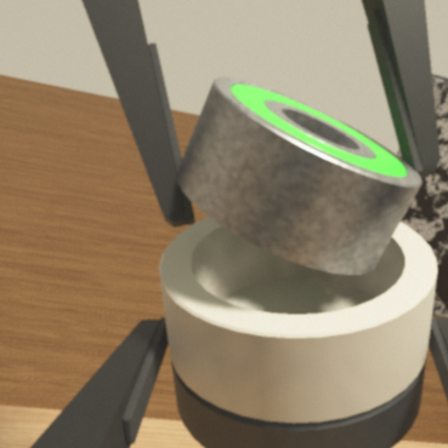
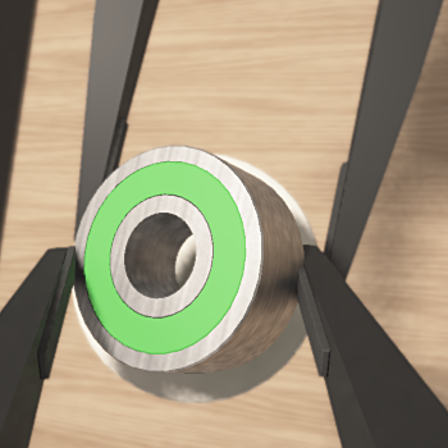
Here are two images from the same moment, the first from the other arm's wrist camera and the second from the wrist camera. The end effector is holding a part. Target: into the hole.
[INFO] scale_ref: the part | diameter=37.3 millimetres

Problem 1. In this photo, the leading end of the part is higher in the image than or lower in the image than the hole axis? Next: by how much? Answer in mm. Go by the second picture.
0 mm
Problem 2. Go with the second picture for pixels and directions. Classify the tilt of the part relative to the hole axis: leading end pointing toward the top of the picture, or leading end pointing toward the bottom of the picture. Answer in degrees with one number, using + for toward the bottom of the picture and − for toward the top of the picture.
0
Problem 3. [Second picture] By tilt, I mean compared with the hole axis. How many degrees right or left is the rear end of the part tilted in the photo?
26° left.
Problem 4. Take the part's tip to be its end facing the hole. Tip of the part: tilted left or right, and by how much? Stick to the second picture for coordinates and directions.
Right by 26°
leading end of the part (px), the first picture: (279, 214)
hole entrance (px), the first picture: (298, 255)
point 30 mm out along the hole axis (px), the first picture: (297, 86)
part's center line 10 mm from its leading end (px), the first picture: (304, 162)
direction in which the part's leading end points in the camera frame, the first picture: [-0.43, 0.83, 0.36]
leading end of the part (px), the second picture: (208, 266)
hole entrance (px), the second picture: (194, 272)
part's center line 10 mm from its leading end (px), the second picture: (179, 259)
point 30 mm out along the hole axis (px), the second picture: (178, 246)
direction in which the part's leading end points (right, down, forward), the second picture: [0.53, 0.21, 0.82]
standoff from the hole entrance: 8 mm
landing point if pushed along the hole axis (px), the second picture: (210, 272)
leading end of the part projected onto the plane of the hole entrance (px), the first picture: (280, 256)
